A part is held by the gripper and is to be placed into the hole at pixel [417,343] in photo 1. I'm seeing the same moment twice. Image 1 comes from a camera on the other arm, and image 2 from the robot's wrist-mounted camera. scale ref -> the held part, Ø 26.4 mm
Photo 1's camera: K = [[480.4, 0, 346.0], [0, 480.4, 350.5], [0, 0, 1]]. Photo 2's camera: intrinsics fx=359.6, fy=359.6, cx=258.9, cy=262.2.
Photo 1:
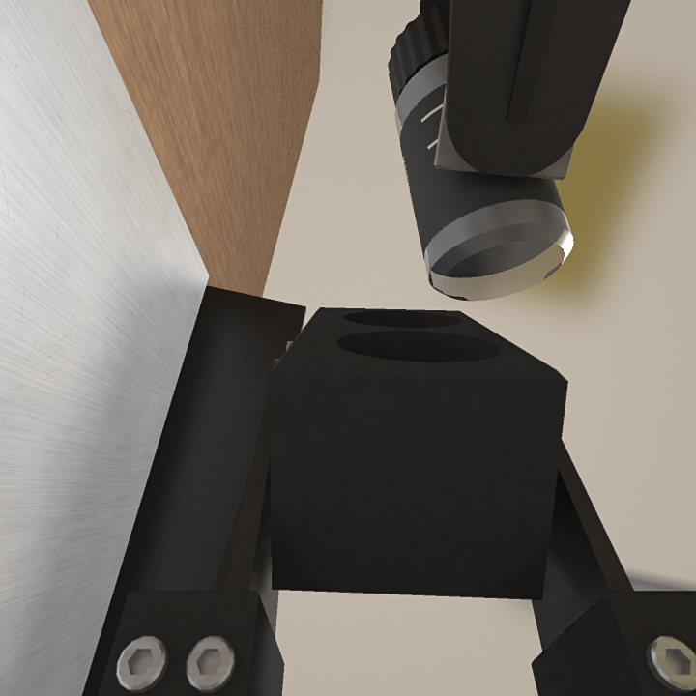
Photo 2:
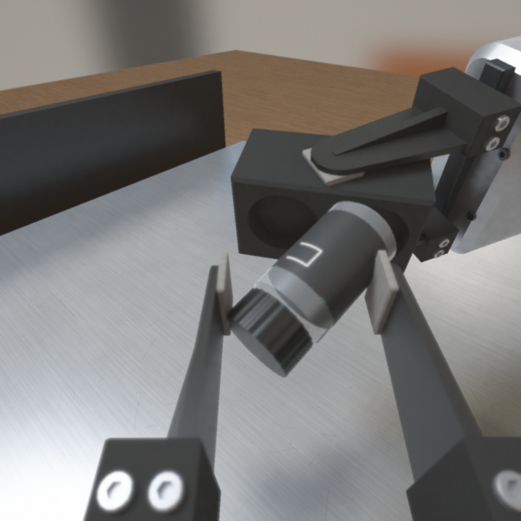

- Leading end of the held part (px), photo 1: (500, 273)
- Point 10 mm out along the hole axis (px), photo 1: (420, 289)
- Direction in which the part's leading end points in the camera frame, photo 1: [0.13, 0.93, -0.33]
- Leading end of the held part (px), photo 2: (364, 229)
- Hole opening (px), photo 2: (368, 236)
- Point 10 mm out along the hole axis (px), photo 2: (367, 254)
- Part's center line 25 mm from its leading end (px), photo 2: (318, 277)
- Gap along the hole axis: 0.013 m
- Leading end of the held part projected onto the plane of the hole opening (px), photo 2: (366, 205)
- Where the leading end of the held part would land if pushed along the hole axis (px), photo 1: (495, 342)
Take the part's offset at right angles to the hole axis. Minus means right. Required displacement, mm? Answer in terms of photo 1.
14 mm
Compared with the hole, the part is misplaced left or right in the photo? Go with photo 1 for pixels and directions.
Right
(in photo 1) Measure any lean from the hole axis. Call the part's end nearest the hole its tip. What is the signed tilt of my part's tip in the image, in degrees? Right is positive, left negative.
15°
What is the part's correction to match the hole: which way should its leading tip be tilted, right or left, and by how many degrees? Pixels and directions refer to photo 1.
Left, 15 degrees
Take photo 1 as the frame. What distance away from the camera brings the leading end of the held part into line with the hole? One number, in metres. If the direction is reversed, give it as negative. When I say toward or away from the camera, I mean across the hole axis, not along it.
-0.007
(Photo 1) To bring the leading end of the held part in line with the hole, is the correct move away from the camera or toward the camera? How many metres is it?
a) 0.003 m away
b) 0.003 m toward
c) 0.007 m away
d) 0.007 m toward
d
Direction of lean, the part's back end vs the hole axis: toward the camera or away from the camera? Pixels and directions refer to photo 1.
Away
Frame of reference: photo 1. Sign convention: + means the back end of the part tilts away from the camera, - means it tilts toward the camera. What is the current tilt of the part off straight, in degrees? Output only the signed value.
+29
